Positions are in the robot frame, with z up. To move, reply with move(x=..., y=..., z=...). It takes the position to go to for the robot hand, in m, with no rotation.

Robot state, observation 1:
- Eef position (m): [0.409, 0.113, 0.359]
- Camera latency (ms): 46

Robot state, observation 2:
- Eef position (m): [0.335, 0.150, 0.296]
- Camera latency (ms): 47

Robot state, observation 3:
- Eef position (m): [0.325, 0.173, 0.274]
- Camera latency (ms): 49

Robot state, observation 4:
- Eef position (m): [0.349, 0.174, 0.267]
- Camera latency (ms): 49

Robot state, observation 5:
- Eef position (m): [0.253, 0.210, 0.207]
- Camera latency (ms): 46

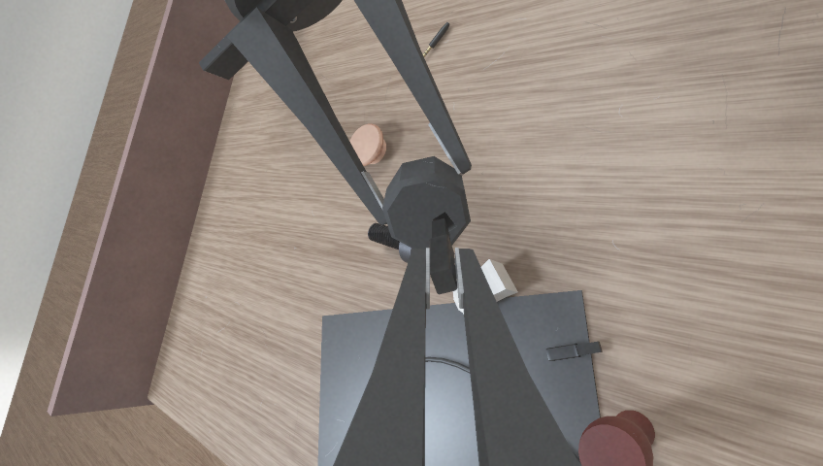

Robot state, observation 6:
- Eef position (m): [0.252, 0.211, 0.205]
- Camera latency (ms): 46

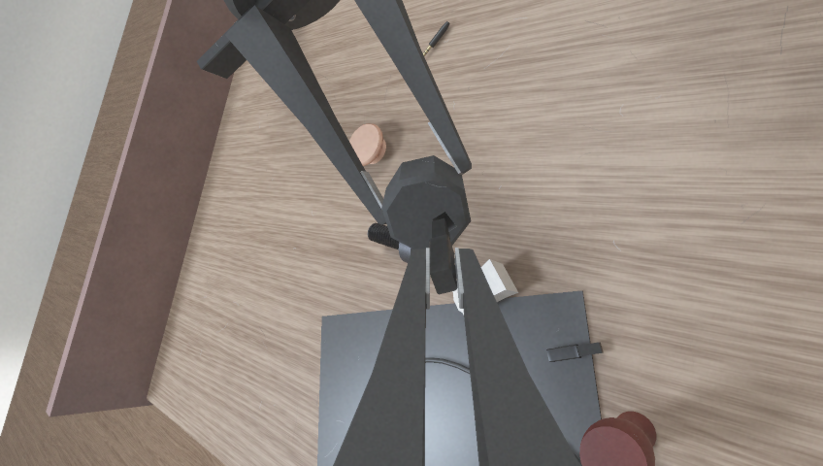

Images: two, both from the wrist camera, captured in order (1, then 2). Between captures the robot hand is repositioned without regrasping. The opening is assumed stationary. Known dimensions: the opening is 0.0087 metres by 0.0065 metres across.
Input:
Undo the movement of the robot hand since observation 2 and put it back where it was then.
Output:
move(x=0.335, y=0.150, z=0.296)
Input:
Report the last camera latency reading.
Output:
46 ms
